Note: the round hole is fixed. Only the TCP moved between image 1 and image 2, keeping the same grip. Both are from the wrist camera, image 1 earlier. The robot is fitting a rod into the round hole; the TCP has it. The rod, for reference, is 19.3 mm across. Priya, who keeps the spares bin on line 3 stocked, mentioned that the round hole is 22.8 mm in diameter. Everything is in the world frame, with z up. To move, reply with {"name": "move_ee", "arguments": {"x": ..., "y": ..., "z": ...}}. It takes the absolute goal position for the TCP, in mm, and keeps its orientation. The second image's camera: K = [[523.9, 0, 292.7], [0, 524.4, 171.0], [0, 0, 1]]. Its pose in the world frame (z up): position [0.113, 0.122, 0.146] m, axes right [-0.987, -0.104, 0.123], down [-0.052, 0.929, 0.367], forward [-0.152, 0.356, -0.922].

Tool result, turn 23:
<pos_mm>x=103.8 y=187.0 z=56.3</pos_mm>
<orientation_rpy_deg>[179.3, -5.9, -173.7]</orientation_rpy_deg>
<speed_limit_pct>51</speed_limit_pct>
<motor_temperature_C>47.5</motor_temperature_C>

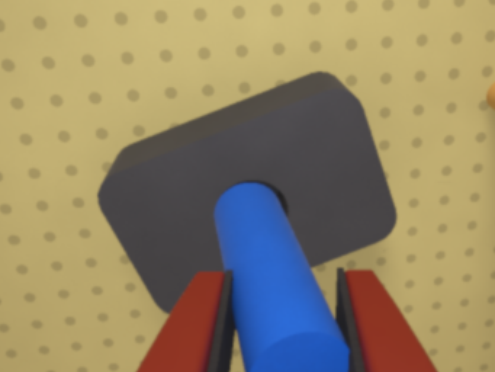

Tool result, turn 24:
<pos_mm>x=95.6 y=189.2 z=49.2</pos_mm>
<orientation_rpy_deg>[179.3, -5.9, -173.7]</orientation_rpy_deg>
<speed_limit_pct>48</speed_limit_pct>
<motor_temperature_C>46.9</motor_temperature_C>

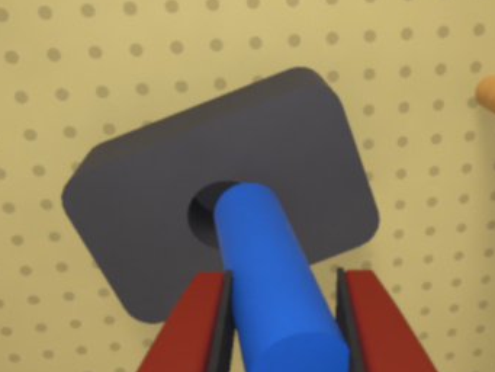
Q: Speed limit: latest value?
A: 48%

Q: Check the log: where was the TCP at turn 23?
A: x=103.8 y=187.0 z=56.3

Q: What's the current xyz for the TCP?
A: x=95.6 y=189.2 z=49.2
